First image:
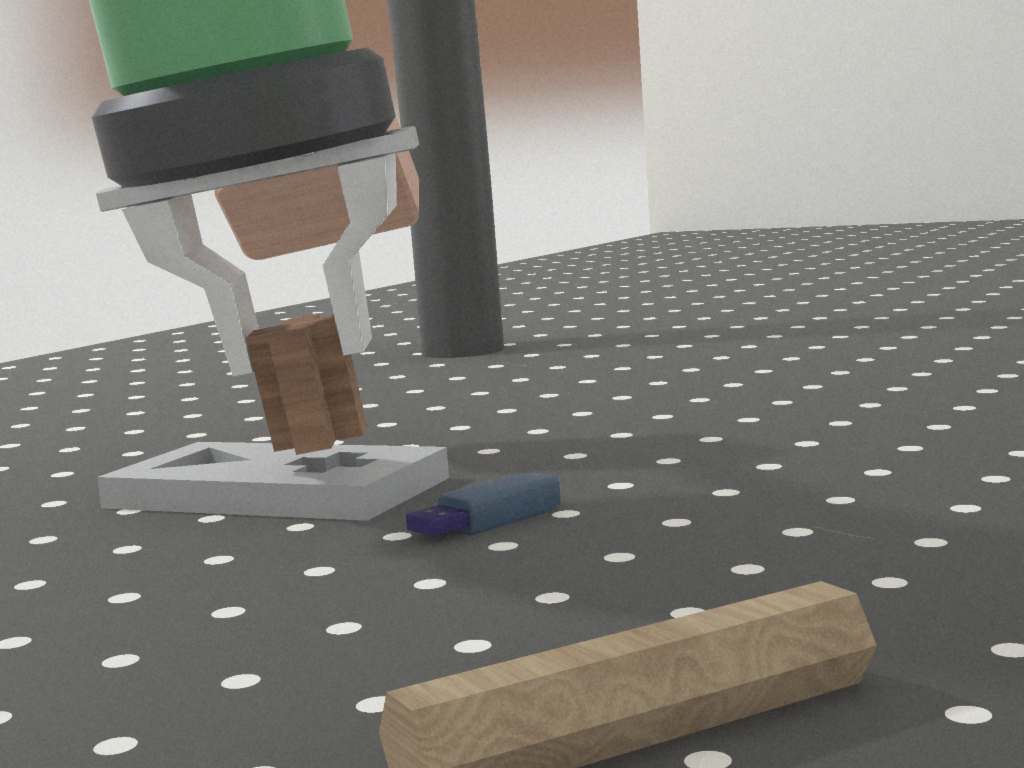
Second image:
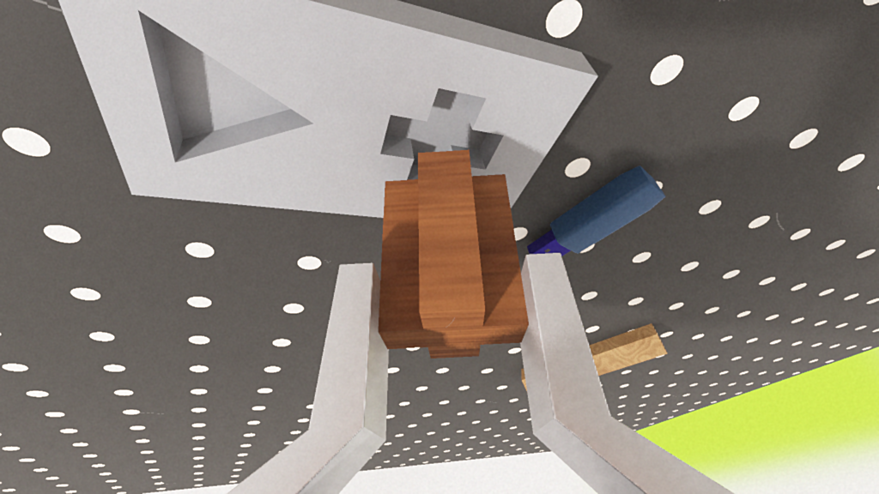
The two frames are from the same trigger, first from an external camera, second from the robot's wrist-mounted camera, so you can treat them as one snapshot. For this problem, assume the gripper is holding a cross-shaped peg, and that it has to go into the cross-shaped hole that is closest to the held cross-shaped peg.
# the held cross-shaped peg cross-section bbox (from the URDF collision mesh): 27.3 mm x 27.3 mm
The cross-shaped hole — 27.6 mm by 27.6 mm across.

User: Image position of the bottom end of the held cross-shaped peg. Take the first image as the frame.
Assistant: (321, 438)
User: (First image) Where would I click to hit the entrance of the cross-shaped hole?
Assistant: (331, 462)
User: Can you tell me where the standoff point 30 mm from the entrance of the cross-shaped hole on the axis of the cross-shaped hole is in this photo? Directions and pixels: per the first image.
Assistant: (322, 365)
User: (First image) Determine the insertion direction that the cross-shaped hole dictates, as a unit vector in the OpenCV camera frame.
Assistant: [0.07, 0.98, 0.16]
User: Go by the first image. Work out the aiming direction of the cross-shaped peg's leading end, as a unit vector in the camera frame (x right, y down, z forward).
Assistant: [0.20, 0.95, 0.23]
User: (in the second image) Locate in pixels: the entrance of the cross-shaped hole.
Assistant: (442, 144)
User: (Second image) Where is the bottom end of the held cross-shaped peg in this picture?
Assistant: (445, 192)
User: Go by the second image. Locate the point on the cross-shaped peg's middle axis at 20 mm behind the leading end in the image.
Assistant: (449, 266)
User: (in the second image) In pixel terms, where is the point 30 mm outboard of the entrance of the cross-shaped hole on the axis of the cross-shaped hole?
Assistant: (466, 245)
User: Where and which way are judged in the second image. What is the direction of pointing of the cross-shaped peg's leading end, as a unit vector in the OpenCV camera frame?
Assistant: [-0.03, -0.85, 0.52]
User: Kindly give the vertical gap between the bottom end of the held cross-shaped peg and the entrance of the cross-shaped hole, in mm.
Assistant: 8.8 mm
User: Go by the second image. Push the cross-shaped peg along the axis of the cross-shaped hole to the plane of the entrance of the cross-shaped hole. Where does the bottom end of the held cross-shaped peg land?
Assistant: (440, 167)
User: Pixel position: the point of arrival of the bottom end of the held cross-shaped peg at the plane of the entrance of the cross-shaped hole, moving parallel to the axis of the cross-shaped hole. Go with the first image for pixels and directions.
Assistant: (323, 467)
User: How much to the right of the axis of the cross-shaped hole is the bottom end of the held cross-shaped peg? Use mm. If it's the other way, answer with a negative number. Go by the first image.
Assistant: -2.3
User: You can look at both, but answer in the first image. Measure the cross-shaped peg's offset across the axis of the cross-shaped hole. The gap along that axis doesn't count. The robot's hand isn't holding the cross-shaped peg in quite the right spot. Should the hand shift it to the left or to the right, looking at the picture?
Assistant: It should shift it to the right.
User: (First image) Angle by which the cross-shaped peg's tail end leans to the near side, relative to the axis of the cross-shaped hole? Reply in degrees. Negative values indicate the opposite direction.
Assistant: 3
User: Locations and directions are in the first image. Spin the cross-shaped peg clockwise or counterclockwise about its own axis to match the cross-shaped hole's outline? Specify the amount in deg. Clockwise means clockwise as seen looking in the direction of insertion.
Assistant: clockwise, 21°
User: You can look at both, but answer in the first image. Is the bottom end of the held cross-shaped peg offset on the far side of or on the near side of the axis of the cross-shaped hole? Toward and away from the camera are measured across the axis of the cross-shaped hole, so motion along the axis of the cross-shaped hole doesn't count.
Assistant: near side
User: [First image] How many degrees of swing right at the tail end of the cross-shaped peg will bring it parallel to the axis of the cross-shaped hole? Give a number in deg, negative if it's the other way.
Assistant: 8
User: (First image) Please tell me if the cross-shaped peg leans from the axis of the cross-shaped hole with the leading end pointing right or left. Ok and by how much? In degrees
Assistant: right, 8°
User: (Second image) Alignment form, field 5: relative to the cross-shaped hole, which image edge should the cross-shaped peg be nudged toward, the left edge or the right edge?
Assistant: Right edge
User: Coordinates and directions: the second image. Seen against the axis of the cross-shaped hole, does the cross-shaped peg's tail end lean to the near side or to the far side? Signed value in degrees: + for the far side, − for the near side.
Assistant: 4
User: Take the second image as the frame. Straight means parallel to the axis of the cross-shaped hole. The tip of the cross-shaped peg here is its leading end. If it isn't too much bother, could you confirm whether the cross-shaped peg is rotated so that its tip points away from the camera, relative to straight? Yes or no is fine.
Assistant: No
